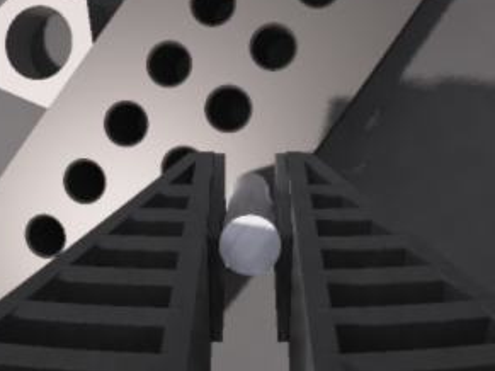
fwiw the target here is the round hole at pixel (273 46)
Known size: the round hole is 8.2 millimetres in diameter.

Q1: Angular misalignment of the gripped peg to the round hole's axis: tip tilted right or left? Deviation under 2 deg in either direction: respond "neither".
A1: Left

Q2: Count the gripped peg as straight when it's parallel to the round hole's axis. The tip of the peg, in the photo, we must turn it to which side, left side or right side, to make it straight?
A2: right

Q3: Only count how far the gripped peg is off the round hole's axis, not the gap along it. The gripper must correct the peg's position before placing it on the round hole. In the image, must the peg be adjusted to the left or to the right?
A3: To the right

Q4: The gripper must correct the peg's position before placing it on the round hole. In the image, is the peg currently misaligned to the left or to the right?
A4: To the left

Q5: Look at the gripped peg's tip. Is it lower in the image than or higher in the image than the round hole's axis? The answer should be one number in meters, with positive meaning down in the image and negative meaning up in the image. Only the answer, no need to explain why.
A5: 0.0275

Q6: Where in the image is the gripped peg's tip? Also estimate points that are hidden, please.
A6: (250, 190)

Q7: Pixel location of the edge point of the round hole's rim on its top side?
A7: (273, 25)

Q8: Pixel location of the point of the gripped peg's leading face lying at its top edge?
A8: (250, 172)

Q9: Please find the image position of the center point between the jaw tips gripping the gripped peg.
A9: (250, 203)

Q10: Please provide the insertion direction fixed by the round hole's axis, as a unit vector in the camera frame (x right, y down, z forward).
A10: [0.16, 0.17, 0.97]

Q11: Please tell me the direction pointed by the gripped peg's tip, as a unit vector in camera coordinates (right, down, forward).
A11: [0.00, 0.16, 0.99]

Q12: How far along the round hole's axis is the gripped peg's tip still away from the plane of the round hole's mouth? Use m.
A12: Hard to tell from nearly end-on: roughly 0.0000 to 0.0090 m. A look from the side would help.

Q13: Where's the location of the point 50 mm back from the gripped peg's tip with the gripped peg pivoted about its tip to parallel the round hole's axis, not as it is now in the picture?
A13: (188, 223)

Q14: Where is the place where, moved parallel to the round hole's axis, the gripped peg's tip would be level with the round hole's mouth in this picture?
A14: (250, 189)

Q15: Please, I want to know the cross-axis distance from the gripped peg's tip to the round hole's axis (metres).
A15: 0.0279 m
